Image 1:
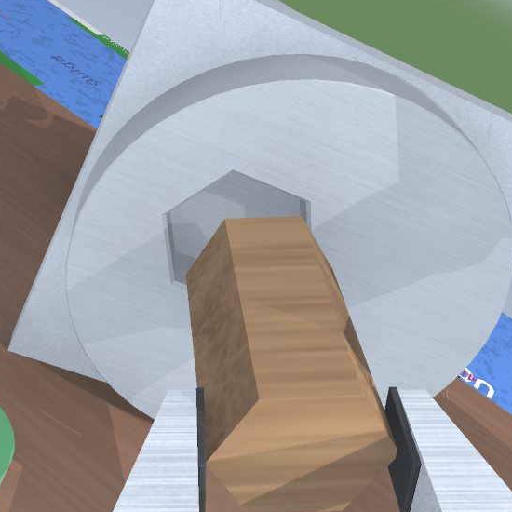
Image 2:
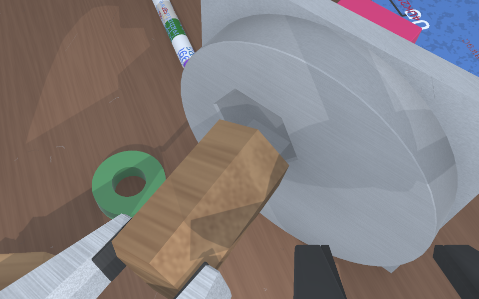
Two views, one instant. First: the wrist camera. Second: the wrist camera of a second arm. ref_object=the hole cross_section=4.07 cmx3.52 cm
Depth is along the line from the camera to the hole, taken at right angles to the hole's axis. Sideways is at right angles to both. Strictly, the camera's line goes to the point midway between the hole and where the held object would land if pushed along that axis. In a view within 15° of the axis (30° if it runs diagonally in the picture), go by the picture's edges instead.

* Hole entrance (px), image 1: [238, 244]
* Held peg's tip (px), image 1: [259, 272]
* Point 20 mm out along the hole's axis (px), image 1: [243, 289]
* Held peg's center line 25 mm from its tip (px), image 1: [275, 337]
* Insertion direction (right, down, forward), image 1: [-0.01, -0.56, 0.83]
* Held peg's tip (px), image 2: [250, 153]
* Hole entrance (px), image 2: [254, 130]
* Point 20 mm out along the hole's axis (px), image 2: [223, 163]
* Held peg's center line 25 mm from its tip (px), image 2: [212, 200]
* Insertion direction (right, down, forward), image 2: [0.61, -0.66, 0.44]
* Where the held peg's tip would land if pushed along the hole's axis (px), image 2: [264, 137]
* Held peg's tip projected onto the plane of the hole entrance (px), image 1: [256, 251]
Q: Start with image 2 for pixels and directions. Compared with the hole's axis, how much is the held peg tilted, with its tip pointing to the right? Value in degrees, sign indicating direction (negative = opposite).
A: -3.3
